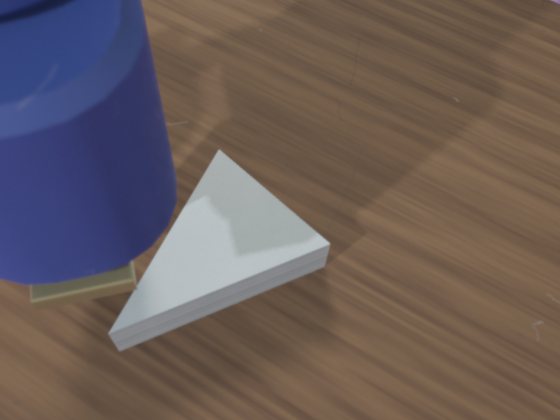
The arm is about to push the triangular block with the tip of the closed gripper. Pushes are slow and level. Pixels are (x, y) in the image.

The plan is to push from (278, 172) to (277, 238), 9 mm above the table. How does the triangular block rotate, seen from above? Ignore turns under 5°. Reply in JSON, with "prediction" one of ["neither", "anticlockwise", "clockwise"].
{"prediction": "clockwise"}
